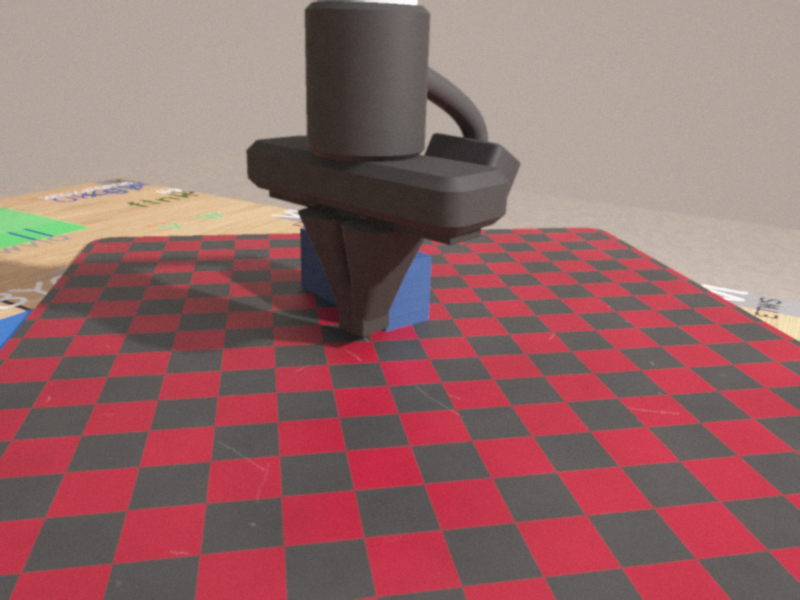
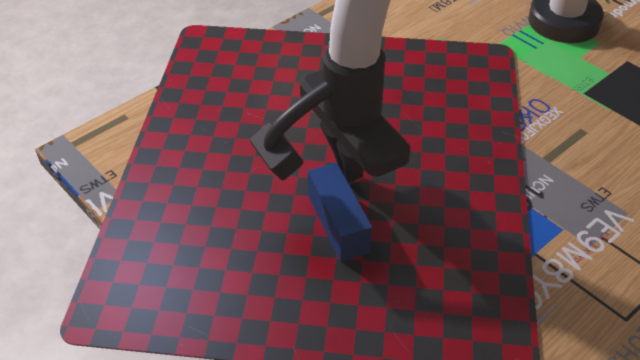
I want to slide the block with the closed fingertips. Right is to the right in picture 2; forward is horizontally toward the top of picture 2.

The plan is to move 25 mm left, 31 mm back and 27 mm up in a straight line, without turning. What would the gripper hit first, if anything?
The block
